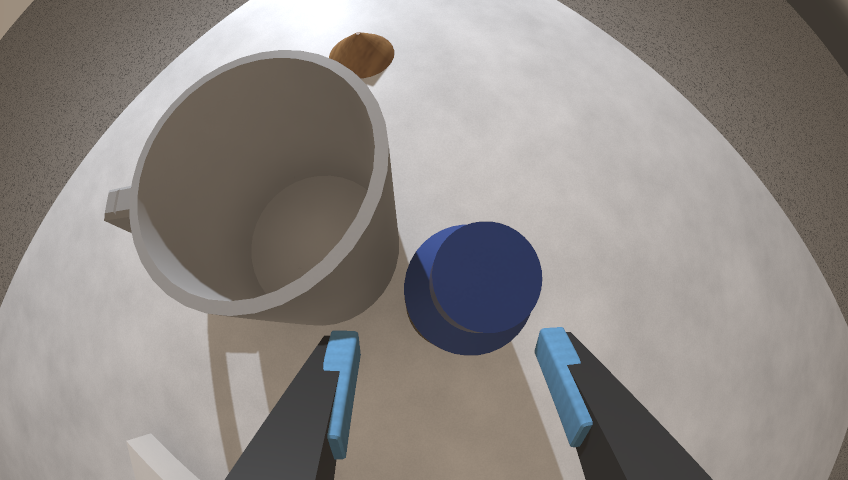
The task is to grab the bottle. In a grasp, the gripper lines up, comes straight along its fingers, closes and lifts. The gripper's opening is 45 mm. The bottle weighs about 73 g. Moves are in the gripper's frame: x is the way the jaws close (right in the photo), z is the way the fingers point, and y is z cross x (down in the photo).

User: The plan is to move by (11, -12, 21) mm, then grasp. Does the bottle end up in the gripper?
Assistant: Yes

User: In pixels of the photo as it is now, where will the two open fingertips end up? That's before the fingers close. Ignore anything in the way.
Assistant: (403, 260) and (556, 260)

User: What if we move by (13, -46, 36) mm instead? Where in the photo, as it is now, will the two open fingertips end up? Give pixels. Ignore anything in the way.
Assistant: (414, 129) and (562, 137)

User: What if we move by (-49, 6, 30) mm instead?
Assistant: (235, 291) and (359, 296)

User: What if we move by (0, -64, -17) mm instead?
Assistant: (320, 55) and (628, 78)

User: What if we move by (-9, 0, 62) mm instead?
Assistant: (356, 236) and (468, 237)

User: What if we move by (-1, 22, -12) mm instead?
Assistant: (359, 431) and (526, 426)

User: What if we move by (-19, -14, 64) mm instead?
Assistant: (331, 201) and (446, 202)
